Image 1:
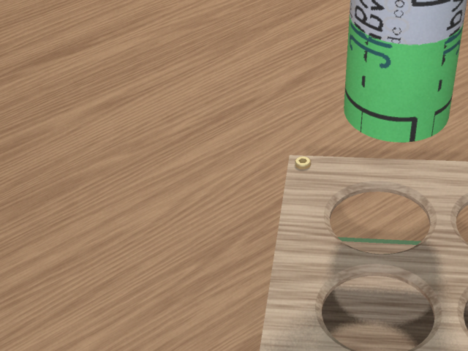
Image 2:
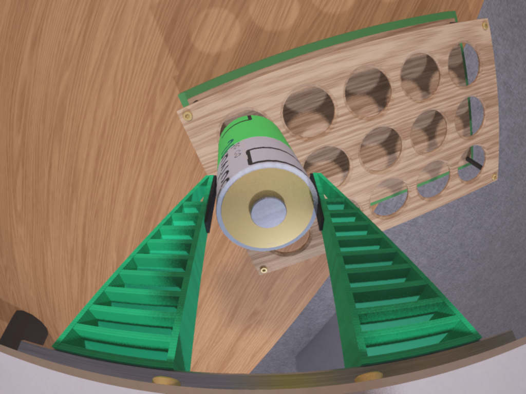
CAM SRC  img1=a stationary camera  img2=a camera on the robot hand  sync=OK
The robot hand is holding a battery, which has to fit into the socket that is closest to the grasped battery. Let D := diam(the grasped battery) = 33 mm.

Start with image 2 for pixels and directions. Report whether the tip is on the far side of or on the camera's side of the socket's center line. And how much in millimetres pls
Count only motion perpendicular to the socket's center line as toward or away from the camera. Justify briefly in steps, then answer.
Image 2: tip at [251, 147], socket at [246, 136]
Image 1: tip at [395, 111], socket at [379, 215]
Let g be the gap along the axis, d the offset away from image 2's camera, and s the offset to the right in image 2
s ≈ 1.9 mm
In image 2 it looks 5.5 mm out along the axis: 0.29 g + 0.96 d - 0.02 s = 5.5
In image 1 it looks 33.4 mm out along the axis: 0.75 g - 0.64 d - 0.15 s = 33.4
Solving: g = 39.6 mm, d = -6.2 mm
Answer: 6.2 mm to the camera's side
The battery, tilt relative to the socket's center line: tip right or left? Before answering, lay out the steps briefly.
Tip at [251, 147]
50 mm back along its center line: [263, 194]
If it were straight, that would be at [258, 193]
The difference has a component of 5.8 px right
At about 2.88 px/mm, that's 5.8 / 2.88 = 2.0 mm
Its rear end leans asin(2.0 / 50) = 2° that way, so its tip points left
Answer: left
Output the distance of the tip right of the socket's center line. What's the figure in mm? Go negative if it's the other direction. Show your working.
Tip at [251, 147], socket at [246, 136]
Gap along the axis ≈ 39.4 mm
Pushed straight in, it lands at [248, 126]
Its miss has a component of 3.1 px right
Scale that way ≈ 1.6 px/mm
Offset = 3.1 / 1.6 = 1.9 mm
Answer: 1.9
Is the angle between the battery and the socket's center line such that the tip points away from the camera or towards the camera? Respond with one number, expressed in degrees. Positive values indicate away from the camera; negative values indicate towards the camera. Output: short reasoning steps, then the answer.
Tip at [251, 147]
50 mm back along its center line: [263, 194]
If it were straight, that would be at [258, 193]
The difference has a component of 1.9 px away from the camera
At about 2.54 px/mm, that's 1.9 / 2.54 = 0.7 mm
Its rear end leans asin(0.7 / 50) = 1° that way, so its tip points towards the camera
Answer: -1
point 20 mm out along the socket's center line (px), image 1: [382, 169]
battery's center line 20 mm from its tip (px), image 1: [401, 57]
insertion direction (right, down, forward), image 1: [0.06, 0.78, 0.62]
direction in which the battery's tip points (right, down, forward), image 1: [0.03, 0.76, 0.64]
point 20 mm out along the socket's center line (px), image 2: [247, 146]
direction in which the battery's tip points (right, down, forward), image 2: [-0.12, -0.48, 0.87]
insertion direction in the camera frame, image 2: [-0.08, -0.48, 0.88]
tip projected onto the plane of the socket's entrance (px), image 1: [390, 205]
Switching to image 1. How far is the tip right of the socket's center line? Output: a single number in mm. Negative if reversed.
3.3
